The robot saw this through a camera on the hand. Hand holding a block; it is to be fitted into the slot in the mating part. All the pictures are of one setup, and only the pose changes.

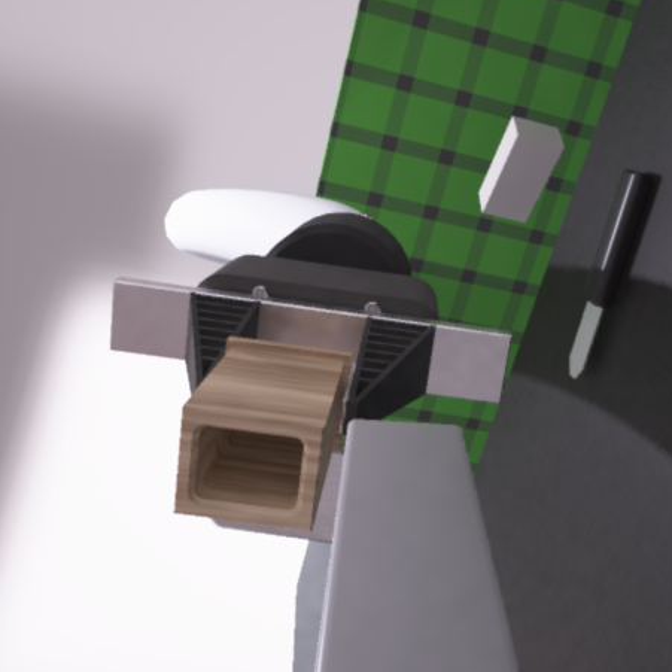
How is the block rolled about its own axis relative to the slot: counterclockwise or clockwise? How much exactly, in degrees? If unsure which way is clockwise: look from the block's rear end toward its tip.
counterclockwise, 4°

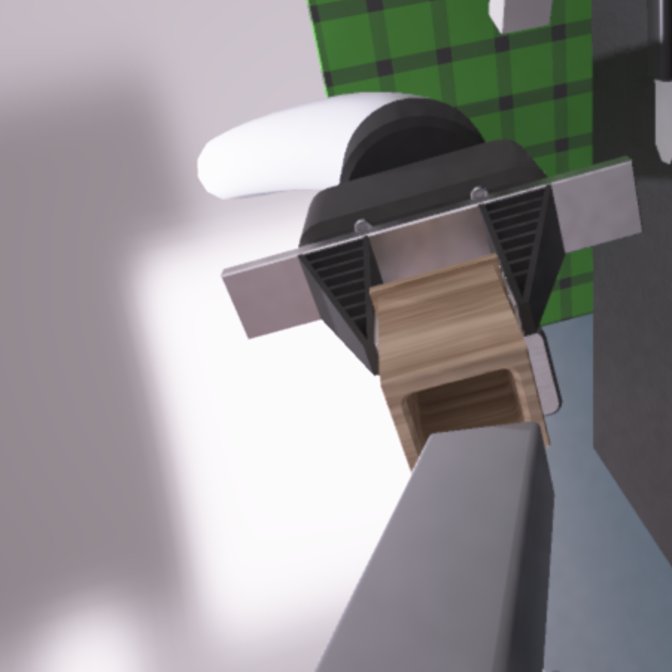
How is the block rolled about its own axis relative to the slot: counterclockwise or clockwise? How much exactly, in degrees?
clockwise, 1°
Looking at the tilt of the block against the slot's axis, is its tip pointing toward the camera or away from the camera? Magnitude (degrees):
away, 16°

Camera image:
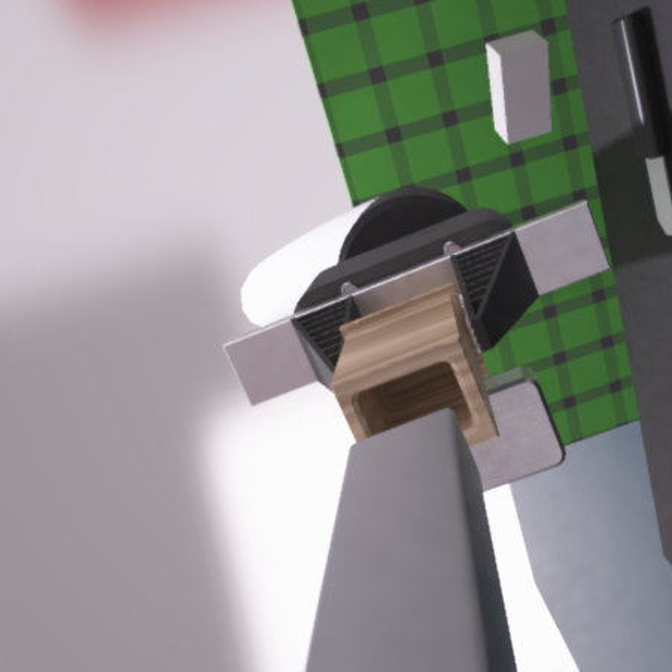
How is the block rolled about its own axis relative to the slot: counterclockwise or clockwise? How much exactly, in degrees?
0°
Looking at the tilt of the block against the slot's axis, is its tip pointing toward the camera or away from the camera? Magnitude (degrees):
0°

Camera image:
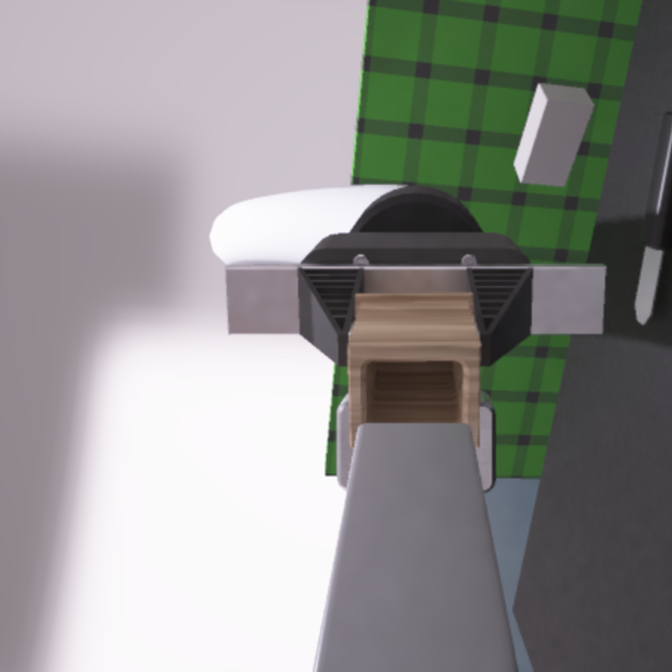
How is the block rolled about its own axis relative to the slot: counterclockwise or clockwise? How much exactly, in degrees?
0°
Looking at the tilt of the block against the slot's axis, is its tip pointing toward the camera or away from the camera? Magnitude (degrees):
0°

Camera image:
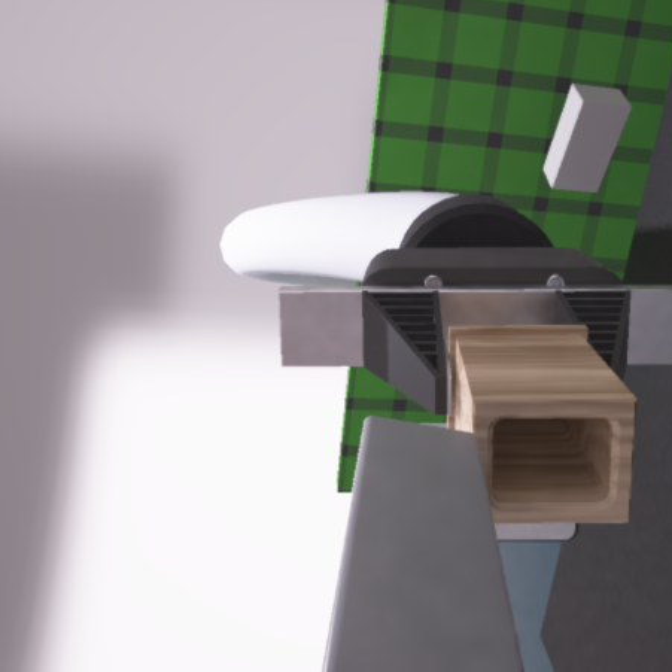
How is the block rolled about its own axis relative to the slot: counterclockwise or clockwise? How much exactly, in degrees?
clockwise, 10°
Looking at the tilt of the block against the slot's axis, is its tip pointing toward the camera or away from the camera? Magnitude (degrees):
0°
